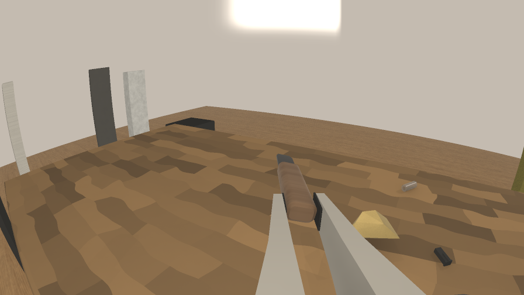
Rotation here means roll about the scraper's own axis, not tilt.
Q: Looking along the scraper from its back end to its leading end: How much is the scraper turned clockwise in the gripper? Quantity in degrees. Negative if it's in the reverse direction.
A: 12

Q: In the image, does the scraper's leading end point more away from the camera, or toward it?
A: away

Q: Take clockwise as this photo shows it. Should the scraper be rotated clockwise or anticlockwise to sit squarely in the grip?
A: anticlockwise
